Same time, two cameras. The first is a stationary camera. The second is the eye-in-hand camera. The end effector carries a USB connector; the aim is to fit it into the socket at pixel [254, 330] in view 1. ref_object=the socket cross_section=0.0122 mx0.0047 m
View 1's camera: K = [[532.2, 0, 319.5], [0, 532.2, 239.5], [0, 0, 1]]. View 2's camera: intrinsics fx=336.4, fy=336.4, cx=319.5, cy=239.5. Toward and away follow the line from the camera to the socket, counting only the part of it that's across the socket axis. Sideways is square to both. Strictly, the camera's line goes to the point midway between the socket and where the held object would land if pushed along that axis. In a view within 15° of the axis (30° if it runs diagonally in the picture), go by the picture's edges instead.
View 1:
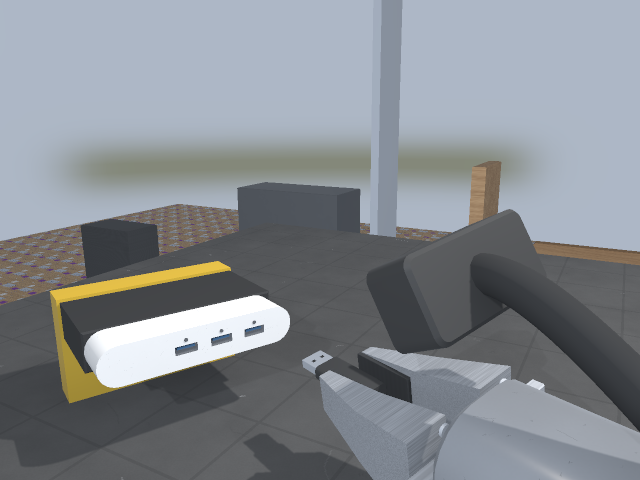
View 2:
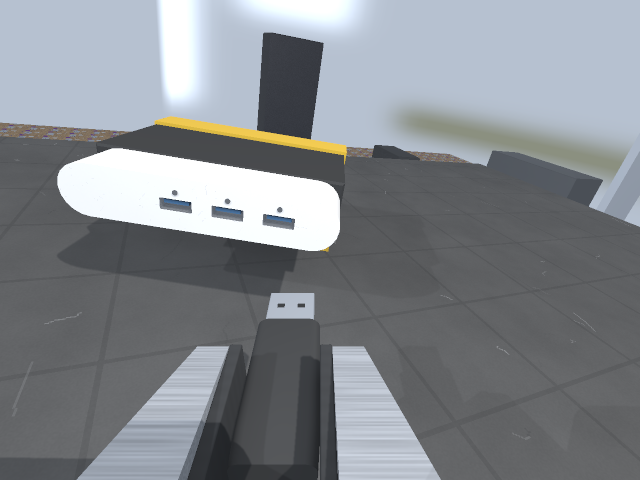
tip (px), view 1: (311, 358)
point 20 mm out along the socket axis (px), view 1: (272, 343)
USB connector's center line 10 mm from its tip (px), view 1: (324, 365)
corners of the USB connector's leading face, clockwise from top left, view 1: (301, 359), (320, 349), (321, 357), (302, 367)
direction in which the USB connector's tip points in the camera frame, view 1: [-0.62, -0.19, 0.76]
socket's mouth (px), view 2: (278, 222)
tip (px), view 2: (293, 298)
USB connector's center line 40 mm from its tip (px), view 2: (276, 440)
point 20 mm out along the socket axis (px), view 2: (268, 246)
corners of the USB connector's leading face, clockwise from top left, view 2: (271, 292), (314, 292), (314, 305), (272, 305)
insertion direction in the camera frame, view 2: [0.05, -0.45, 0.89]
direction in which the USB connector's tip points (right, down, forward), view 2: [0.00, -0.47, 0.88]
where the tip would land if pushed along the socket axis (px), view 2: (305, 235)
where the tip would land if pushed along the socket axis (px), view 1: (271, 332)
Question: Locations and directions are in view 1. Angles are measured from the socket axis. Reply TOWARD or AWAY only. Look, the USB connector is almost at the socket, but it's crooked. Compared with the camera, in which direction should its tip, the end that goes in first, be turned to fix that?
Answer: AWAY
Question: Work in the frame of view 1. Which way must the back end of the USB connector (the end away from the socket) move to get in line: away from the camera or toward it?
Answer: Toward it
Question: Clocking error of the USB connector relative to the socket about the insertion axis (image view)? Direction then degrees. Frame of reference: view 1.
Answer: CCW 8.7 deg
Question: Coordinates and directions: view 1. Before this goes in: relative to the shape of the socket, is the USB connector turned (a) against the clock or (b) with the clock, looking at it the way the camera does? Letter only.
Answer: a
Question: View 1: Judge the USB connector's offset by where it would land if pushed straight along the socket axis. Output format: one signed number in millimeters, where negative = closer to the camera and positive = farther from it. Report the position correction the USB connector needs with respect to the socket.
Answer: -10.9
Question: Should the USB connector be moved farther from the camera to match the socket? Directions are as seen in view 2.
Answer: No
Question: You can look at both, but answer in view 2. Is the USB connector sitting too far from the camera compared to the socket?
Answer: Yes
